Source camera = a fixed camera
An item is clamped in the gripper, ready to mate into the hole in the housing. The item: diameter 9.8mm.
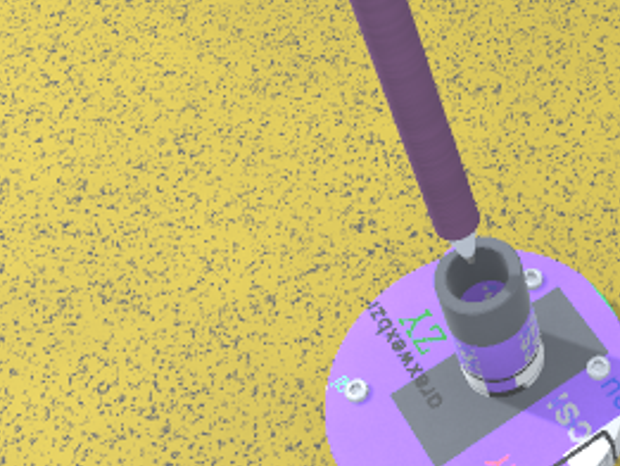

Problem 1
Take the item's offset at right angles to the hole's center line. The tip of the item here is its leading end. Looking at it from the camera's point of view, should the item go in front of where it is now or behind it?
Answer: front
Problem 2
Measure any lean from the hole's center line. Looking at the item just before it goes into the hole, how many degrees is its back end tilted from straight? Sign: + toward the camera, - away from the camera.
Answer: -5°
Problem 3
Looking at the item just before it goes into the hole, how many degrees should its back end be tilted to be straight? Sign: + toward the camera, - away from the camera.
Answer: +5°
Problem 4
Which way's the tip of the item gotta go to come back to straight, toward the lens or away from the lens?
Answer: Away
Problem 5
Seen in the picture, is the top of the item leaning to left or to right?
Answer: left
